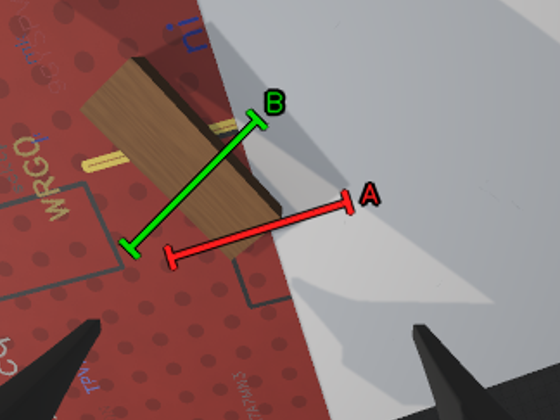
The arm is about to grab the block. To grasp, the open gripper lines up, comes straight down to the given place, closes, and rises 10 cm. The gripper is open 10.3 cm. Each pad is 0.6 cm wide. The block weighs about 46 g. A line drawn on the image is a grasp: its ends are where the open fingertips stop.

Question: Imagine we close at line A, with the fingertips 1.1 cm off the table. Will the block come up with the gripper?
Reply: No.
